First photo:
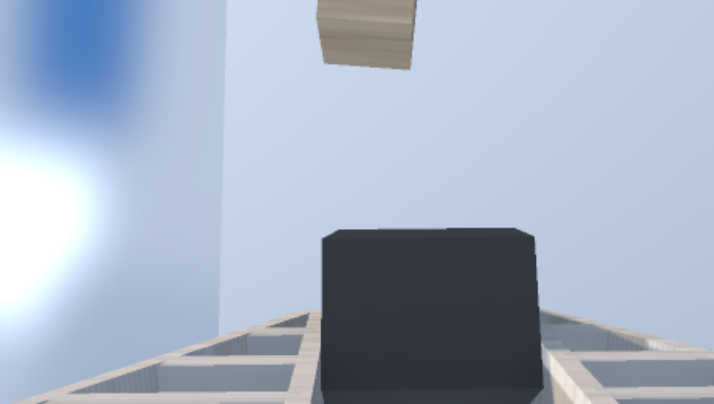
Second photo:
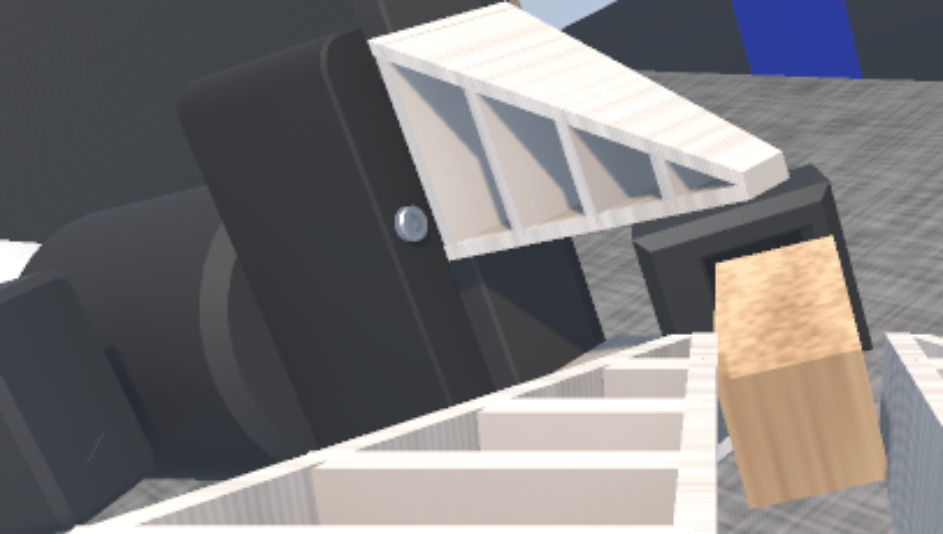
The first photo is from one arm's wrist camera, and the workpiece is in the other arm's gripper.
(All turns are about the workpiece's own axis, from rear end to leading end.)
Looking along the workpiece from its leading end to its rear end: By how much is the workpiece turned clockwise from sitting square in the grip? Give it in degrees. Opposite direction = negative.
+14
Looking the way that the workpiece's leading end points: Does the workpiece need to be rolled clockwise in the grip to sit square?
Yes
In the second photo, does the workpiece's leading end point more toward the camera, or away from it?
Away
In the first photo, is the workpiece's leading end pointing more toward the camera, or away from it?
Toward
